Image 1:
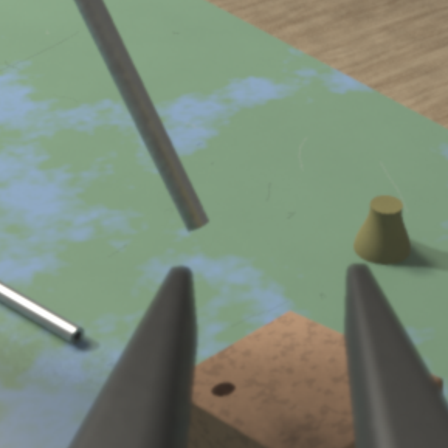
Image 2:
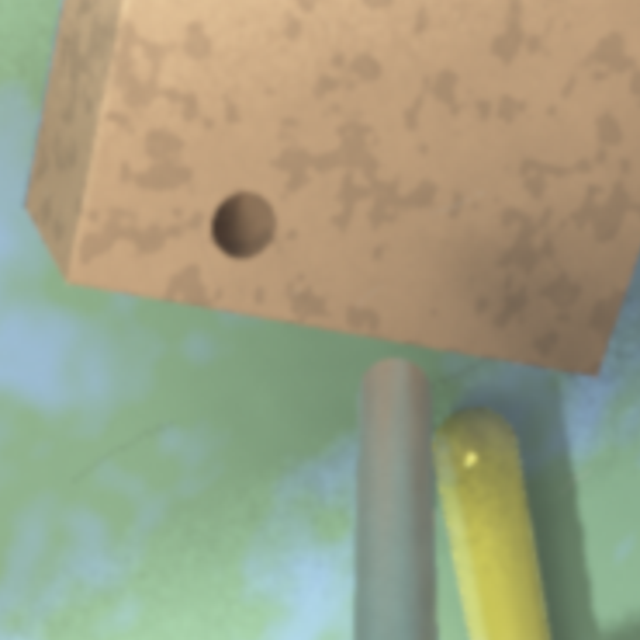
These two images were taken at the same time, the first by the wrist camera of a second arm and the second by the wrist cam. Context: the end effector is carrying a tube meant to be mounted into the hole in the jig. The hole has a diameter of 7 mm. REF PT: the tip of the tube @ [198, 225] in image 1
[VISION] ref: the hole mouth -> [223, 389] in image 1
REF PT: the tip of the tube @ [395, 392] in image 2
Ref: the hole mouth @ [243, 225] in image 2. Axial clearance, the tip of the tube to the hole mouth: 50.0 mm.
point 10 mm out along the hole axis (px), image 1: [217, 360]
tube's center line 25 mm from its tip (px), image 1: [154, 136]
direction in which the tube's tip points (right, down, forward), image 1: [0.39, 0.84, 0.38]
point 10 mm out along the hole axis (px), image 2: [269, 261]
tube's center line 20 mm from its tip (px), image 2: [395, 504]
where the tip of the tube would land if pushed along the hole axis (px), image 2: [243, 194]
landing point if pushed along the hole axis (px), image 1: [229, 383]
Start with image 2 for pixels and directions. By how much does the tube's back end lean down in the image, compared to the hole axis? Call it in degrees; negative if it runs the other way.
1
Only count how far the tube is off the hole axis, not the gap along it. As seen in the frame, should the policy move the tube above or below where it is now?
Below
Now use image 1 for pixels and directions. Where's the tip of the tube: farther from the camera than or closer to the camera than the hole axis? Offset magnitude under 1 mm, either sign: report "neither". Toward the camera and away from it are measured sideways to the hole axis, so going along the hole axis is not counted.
farther
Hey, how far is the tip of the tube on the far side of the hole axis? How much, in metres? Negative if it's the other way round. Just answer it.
0.0024
